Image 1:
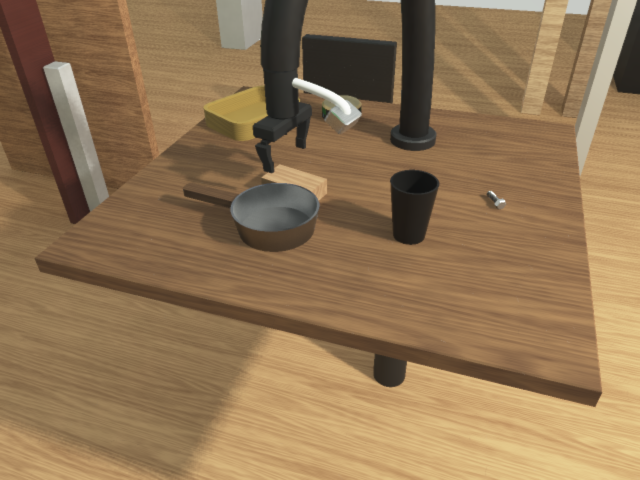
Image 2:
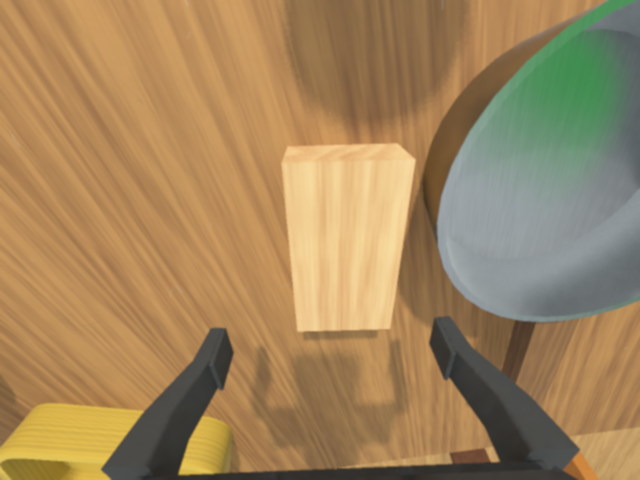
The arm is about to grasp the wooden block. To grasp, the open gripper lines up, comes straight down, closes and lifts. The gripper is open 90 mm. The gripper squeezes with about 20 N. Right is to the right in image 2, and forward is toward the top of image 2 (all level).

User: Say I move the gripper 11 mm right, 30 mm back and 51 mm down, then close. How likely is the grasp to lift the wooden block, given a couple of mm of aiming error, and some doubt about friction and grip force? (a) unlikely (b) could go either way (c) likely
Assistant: c

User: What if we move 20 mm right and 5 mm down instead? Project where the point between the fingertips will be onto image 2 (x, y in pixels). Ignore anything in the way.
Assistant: (372, 325)

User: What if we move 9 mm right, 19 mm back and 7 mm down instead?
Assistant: (346, 349)
